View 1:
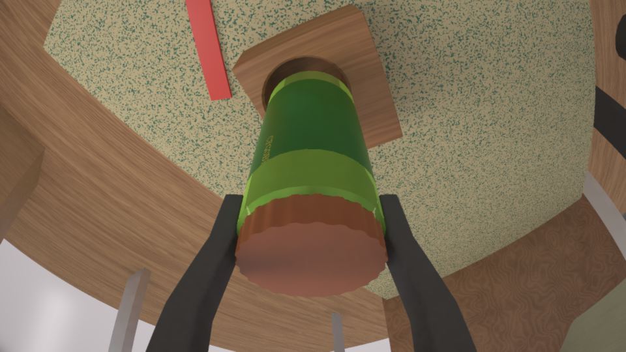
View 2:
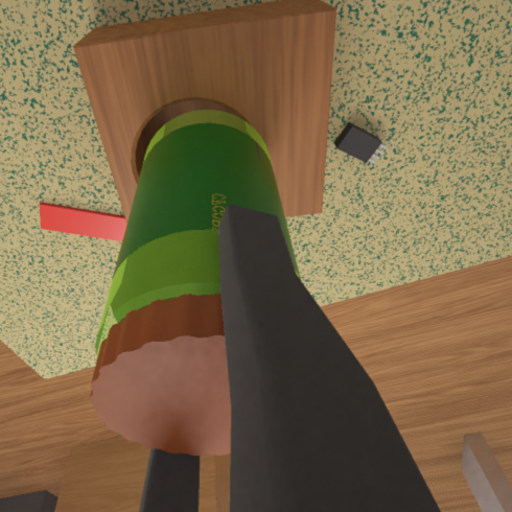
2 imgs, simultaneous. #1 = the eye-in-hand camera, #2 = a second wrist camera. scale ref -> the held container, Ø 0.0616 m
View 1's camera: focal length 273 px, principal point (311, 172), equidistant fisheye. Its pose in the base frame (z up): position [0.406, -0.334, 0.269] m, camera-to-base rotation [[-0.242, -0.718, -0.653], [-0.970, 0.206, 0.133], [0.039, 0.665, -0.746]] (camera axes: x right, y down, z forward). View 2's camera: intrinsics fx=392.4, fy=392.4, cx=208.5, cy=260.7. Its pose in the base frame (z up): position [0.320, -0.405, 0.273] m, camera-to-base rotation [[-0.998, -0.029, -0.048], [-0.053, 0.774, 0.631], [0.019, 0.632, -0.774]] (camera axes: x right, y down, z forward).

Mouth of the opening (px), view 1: (306, 98)
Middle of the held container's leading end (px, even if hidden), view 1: (311, 109)
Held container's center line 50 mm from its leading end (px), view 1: (311, 151)
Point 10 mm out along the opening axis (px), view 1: (307, 104)
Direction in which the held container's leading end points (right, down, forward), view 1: [0.00, -0.66, 0.75]
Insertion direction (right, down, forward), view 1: [-0.04, -0.66, 0.75]
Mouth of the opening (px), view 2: (196, 165)
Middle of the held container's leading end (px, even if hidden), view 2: (207, 170)
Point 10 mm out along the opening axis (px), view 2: (196, 174)
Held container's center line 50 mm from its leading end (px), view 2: (207, 232)
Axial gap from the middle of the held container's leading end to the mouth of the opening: 10 mm
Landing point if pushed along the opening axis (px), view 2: (207, 162)
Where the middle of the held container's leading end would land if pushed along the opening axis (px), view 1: (310, 103)
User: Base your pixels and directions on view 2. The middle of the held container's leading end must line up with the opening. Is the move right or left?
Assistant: Left
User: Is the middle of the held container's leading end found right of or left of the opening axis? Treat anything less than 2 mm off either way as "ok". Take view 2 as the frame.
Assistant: Right
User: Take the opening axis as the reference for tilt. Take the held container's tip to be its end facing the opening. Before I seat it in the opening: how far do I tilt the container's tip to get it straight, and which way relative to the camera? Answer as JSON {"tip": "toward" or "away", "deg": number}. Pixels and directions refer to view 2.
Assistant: {"tip": "away", "deg": 2}
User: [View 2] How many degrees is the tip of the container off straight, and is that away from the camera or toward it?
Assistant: 2°, toward the camera
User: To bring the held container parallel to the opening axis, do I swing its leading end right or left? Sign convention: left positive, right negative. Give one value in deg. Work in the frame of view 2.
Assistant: 1
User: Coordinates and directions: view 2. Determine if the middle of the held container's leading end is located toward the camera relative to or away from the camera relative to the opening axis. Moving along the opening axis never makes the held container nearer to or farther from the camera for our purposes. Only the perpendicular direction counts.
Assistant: Toward
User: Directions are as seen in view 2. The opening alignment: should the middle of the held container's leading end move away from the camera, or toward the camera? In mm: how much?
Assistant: Away, 1 mm
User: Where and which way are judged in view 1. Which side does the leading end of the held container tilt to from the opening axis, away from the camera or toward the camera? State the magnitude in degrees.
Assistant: Away, 1°
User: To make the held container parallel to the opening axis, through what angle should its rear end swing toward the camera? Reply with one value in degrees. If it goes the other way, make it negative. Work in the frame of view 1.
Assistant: -1
